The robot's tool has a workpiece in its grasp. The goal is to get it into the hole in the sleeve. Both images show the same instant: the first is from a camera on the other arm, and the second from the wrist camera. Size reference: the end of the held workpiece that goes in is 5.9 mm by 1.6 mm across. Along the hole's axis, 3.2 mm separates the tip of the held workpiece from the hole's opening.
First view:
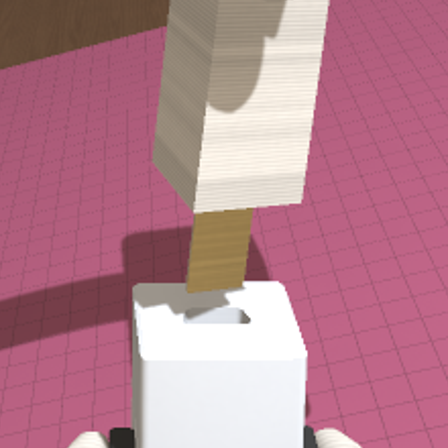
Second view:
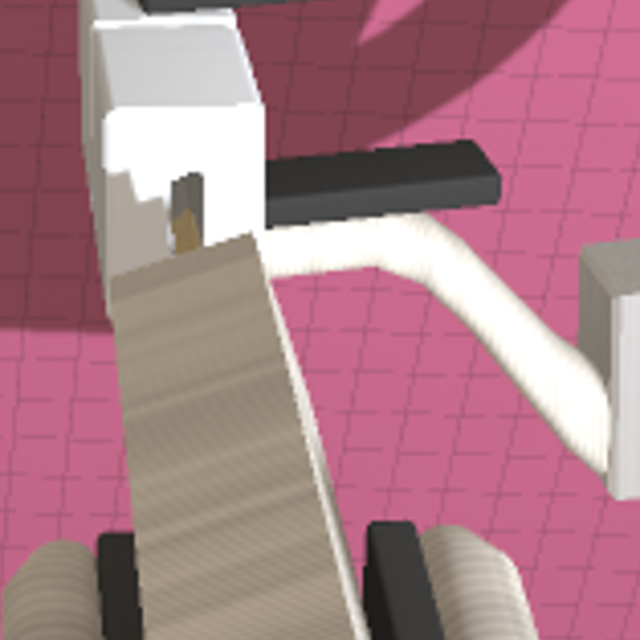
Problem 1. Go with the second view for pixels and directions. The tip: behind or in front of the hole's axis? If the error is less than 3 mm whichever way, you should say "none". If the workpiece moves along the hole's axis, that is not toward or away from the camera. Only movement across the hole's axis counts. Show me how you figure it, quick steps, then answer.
The second view: tip at (192, 251), hole at (186, 217)
The first view: tip at (211, 285), hole at (215, 315)
Let g be the gap along the axis, d the offset away from the second view's camera, and s the offset to the right in the second view
s ≈ -0.1 mm
In the second view it looks 2.1 mm out along the axis: 0.53 g + 0.85 d = 2.1
In the first view it looks 2.5 mm out along the axis: 0.8 g - 0.21 d - 0.55 s = 2.5
Solving: g = 3.2 mm, d = 0.5 mm
Answer: none

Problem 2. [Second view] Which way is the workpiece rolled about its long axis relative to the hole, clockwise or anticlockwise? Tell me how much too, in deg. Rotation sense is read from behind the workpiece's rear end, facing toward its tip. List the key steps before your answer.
Across its tip, its midline runs from (180, 255) to (204, 247)
Matched to the hole, that would run from (180, 252) to (205, 251)
So it's rolled about 18° anticlockwise
Answer: 18° anticlockwise

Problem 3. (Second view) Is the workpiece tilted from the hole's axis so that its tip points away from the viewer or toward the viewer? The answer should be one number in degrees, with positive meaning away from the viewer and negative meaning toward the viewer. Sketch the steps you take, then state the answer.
If it were straight, the workpiece would be seen about 33° from end-on
It's seen about 27° from end-on
Its rear end leans 33 - 27 = 6° toward the viewer, so its tip points away from the viewer
Answer: +6
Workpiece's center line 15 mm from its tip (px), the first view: (230, 135)
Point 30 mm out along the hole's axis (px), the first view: (223, 15)
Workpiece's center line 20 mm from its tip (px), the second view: (225, 429)
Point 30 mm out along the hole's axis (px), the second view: (259, 544)
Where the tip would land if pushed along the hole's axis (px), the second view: (186, 223)
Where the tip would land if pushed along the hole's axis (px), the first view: (211, 315)
